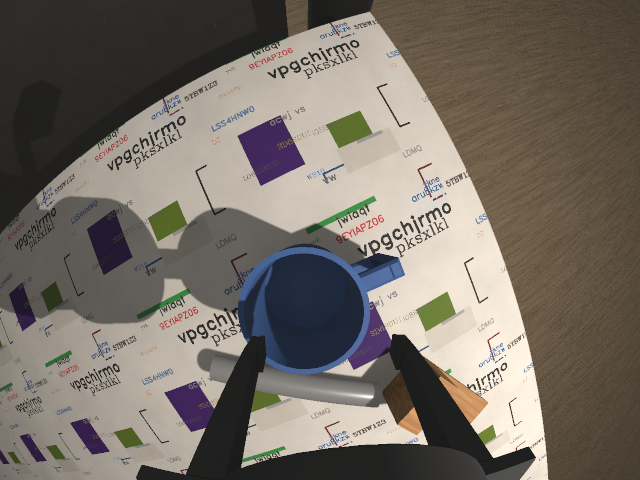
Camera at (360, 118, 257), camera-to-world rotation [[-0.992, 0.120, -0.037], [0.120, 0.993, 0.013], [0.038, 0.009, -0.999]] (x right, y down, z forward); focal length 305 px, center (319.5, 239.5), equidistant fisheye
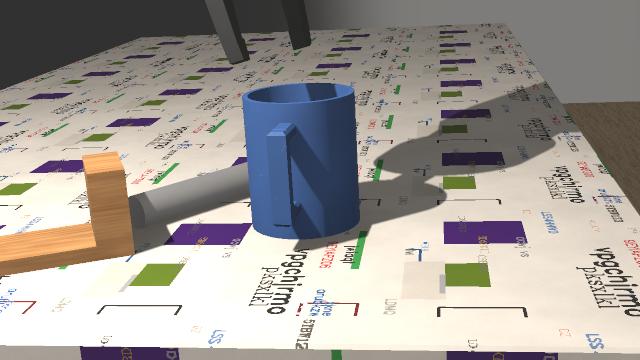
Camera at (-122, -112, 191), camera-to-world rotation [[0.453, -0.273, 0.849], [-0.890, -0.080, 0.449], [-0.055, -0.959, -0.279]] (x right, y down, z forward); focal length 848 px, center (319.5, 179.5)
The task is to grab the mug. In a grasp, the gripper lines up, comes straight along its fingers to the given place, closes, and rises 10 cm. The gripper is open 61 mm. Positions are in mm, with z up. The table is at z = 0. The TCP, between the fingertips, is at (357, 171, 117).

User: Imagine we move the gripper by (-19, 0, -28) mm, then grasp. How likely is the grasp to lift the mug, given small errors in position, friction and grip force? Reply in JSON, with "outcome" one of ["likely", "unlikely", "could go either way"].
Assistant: {"outcome": "could go either way"}
